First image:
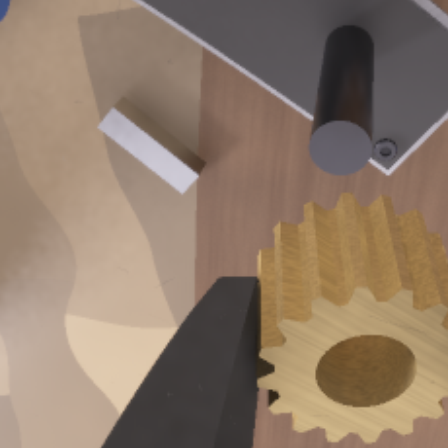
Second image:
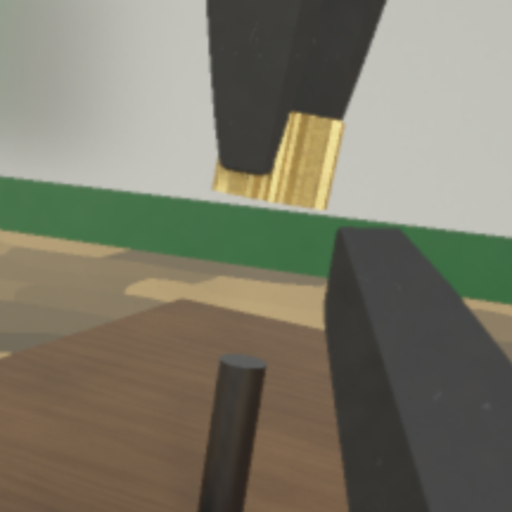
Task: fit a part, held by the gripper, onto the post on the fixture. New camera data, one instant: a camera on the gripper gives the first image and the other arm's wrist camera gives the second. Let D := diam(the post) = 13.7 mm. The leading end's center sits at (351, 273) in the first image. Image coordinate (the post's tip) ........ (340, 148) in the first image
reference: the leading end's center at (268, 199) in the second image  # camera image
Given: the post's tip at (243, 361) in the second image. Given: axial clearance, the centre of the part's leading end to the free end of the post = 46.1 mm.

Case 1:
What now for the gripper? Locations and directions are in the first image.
Tilt the part's back end 7° left, pivoting on its leading end. Shift the part 4 mm left and 2 mm to the far side. Then slide it straight on.
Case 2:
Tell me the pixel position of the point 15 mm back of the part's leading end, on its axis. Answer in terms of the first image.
(360, 332)
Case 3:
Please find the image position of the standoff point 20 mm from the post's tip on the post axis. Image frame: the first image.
(336, 197)
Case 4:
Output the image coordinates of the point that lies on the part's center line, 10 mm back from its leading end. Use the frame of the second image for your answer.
(276, 163)
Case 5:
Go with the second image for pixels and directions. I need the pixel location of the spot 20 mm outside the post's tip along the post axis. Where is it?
(253, 293)
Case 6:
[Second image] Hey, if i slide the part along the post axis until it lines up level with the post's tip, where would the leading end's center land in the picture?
(244, 357)
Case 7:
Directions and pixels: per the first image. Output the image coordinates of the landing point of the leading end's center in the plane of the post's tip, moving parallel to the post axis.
(358, 143)
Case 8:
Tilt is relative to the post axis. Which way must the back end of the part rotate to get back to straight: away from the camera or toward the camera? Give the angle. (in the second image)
Toward the camera, 6°
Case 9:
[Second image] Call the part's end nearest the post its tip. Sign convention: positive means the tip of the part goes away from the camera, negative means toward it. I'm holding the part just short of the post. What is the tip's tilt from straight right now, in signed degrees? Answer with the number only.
-6
